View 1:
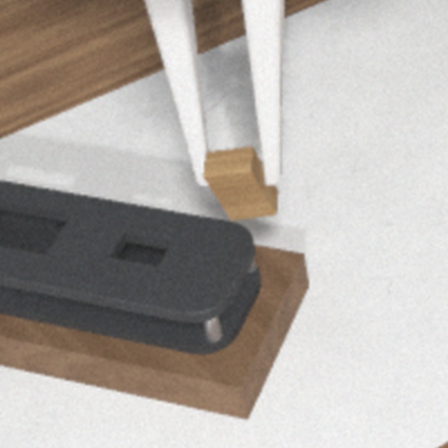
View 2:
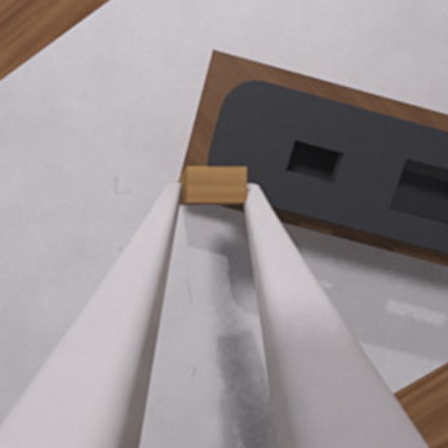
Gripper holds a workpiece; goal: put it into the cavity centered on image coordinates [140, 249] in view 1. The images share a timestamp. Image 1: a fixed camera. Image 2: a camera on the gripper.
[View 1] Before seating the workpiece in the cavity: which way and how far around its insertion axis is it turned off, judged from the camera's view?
counterclockwise 14.3°
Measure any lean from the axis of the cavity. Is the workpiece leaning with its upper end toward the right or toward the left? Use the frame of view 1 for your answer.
Its upper end is leaning toward the left.
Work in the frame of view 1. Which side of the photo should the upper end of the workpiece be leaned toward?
The right.
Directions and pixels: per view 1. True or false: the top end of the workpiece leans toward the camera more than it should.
True
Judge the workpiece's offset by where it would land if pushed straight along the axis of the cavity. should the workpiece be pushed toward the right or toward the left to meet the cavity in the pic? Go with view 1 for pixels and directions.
toward the left
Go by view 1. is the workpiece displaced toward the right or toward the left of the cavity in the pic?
toward the right
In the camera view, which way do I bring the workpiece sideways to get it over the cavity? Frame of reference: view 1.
To the left
